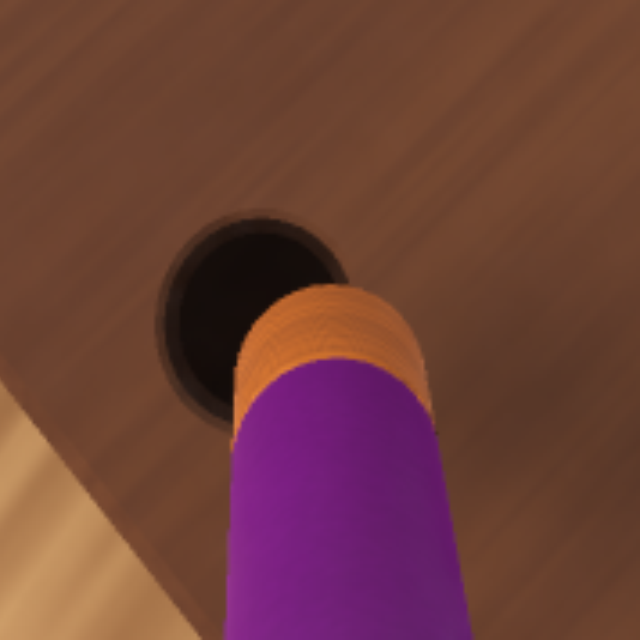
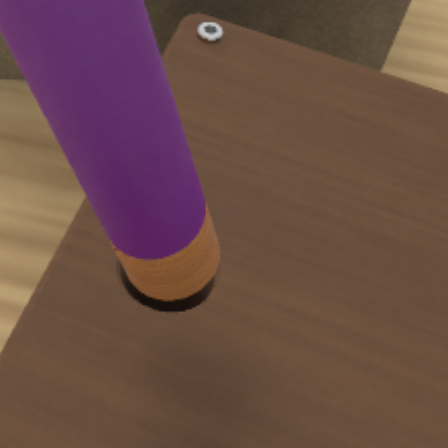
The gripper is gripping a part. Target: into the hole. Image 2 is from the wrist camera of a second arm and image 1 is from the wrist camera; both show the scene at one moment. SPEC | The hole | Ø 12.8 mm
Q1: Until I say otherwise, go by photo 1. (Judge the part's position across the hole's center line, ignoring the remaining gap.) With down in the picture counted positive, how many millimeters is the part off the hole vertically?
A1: 3.1 mm

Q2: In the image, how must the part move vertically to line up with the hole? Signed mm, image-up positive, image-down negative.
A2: +3.1 mm

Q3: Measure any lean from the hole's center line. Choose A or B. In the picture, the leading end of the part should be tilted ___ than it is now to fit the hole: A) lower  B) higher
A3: A

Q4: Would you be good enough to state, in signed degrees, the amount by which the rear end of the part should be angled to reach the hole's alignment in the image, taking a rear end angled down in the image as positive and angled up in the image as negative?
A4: -20°

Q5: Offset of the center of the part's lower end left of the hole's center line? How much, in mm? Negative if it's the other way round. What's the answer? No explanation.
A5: -4.4

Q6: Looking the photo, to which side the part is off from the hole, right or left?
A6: Right

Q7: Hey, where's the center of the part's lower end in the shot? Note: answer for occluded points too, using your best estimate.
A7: (329, 375)

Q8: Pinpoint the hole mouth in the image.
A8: (260, 320)

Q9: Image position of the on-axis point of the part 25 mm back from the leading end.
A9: (343, 576)

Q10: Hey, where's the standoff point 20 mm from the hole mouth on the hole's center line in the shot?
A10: (259, 321)

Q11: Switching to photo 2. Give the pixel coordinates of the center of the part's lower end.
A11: (173, 259)

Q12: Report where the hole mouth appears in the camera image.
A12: (168, 269)

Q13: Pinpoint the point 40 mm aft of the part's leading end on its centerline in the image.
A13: (93, 66)

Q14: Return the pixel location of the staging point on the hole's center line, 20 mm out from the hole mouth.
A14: (191, 173)

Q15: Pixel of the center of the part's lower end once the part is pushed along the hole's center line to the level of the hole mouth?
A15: (162, 302)

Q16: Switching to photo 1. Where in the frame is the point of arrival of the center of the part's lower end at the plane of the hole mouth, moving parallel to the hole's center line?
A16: (325, 371)

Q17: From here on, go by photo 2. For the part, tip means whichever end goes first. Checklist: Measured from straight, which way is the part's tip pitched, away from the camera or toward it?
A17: The tip is pitched 13° away from the camera.

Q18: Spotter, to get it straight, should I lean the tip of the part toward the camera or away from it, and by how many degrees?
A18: Toward the camera, 13°
